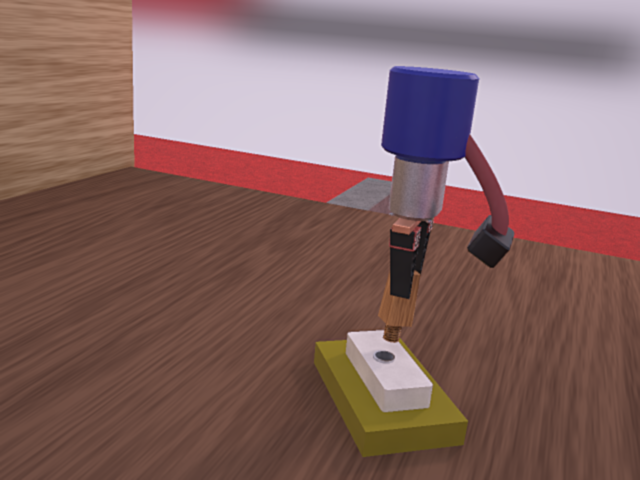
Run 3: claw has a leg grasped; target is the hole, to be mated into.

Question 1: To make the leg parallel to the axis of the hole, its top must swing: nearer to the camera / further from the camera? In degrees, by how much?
6° nearer
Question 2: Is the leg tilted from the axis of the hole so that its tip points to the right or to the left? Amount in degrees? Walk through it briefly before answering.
Tip at [390, 339]
30 mm back along its center line: [397, 309]
If it were straight, that would be at [394, 310]
The difference has a component of 2.5 px to the right
At about 1.11 px/mm, that's 2.5 / 1.11 = 2.3 mm
Its top leans asin(2.3 / 30) = 4° that way, so its tip points to the left
Final answer: 4° left
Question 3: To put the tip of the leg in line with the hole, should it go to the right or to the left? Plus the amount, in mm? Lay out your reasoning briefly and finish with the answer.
Tip at [390, 339], hole at [384, 355]
Gap along the axis ≈ 7.9 mm
Pushed straight in, it lands at [389, 347]
Its miss has a component of 4.4 px to the right
Scale that way ≈ 1.1 px/mm
Offset = 4.4 / 1.1 = 4.0 mm
Final answer: 4.0 mm left
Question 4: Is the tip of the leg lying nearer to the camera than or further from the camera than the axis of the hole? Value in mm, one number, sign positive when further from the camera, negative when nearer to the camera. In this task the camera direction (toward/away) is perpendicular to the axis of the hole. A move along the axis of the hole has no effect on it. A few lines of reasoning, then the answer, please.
Tip at [390, 339], hole at [384, 355]
Gap along the axis ≈ 7.9 mm
Pushed straight in, it lands at [389, 347]
Its miss has a component of 9.4 px further from the camera
Scale that way ≈ 0.52 px/mm
Offset = 9.4 / 0.52 = 18.1 mm
Final answer: 18.1
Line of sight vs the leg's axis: 69°
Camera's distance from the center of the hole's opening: 57.7 cm
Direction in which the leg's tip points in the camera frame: [-0.17, 0.96, 0.23]
